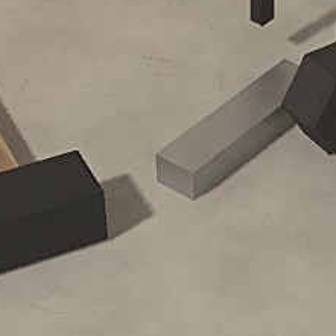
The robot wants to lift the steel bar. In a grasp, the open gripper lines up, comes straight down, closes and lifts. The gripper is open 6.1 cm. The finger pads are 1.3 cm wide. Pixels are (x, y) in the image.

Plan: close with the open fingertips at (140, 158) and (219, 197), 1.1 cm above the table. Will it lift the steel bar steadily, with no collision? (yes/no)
no
